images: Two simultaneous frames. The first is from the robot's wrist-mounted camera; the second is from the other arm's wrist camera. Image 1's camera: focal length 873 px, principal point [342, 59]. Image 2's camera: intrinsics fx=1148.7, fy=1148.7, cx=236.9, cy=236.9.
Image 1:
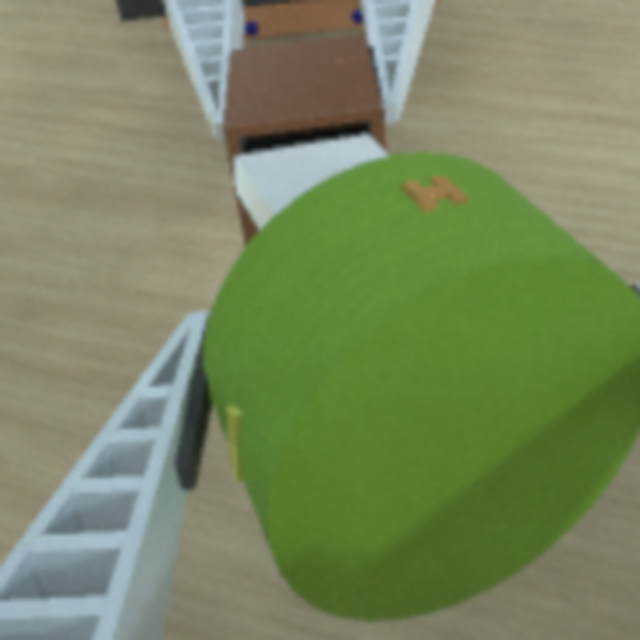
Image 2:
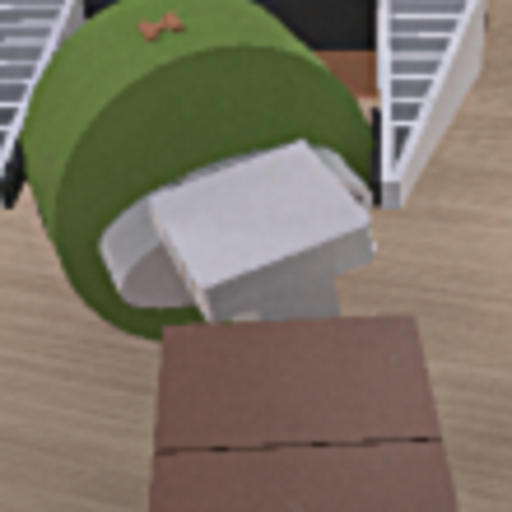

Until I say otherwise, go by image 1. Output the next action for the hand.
Swing the grasped part's tail end 19.2° left, pivoting on its leading end. Turn it 9.0° counterclockwise, as seen from its tail end. Shift the grasped part 3 mm right and 5 mm away from the camera. Then guide it straight in.
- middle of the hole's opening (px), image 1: [312, 184]
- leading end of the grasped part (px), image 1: [300, 203]
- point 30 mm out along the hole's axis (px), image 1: [320, 279]
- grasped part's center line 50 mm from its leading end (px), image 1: [428, 379]
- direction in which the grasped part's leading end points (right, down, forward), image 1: [-0.40, -0.35, 0.85]
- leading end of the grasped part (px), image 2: [302, 323]
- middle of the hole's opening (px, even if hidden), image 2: [292, 413]
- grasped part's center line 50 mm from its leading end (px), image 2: [195, 165]
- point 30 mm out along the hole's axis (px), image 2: [283, 284]
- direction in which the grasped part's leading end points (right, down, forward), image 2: [0.33, 0.50, -0.80]
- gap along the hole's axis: 13 mm
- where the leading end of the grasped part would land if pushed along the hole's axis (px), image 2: [308, 384]
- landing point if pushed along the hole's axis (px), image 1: [298, 165]
